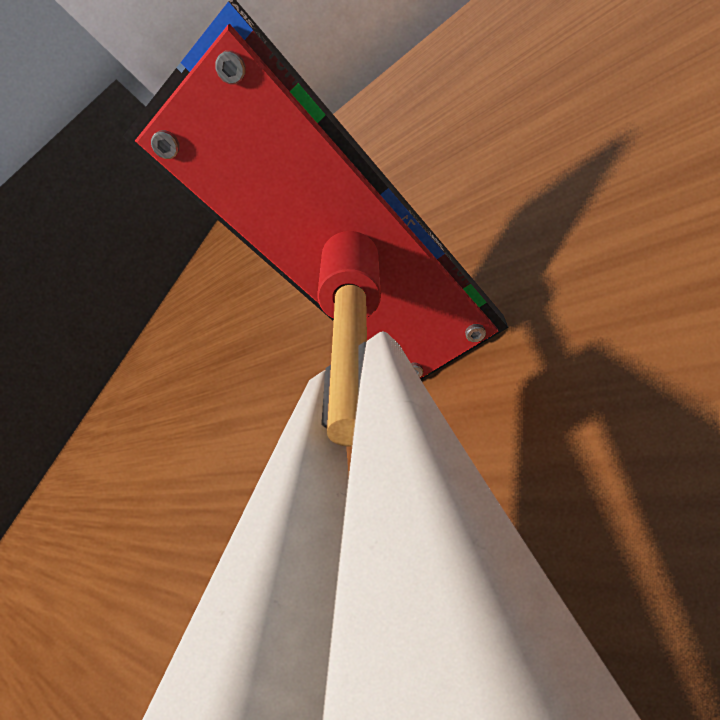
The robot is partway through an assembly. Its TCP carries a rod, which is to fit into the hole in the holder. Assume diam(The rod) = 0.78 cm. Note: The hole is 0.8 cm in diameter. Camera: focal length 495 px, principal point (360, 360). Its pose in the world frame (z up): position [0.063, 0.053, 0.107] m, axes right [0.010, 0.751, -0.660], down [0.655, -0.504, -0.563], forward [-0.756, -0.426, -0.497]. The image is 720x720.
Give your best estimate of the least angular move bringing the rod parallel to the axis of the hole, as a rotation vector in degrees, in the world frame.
[0, 0, 0]

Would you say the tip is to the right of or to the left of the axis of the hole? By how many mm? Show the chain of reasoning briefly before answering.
Tip at (350, 298), hole at (349, 297)
Gap along the axis ≈ 1.4 mm
Pushed straight in, it lands at (350, 294)
Its miss has a component of 1.4 px right
Scale that way ≈ 3.94 px/mm
Offset = 1.4 / 3.94 = 0.4 mm
So: 0.4 mm right

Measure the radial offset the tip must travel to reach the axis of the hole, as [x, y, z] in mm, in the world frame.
[0.0, -0.8, -0.4]

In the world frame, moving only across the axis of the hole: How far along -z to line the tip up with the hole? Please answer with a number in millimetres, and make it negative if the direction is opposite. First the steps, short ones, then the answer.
Move right ≈ -0.3 mm, along [0.01, 0.73, -0.68]
Move to the far side ≈ 0.9 mm, along [-0.01, -0.68, -0.73]
z: -0.3 × -0.68 + 0.9 × -0.73 = -0.5 mm
So: 0.5

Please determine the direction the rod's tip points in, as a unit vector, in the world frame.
[-1.00, 0.01, 0.00]

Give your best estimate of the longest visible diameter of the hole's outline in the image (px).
31

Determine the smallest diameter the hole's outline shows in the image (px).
26

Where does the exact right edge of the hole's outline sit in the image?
(364, 298)

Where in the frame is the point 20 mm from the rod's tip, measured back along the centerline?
(349, 349)

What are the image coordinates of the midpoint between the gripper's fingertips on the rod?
(353, 361)

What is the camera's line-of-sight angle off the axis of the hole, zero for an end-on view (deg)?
34

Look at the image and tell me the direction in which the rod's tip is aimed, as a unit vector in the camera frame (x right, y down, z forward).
[0.00, -0.66, 0.75]

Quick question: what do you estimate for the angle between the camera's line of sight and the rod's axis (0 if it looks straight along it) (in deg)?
34

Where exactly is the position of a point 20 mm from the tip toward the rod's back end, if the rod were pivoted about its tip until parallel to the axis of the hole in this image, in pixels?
(349, 349)
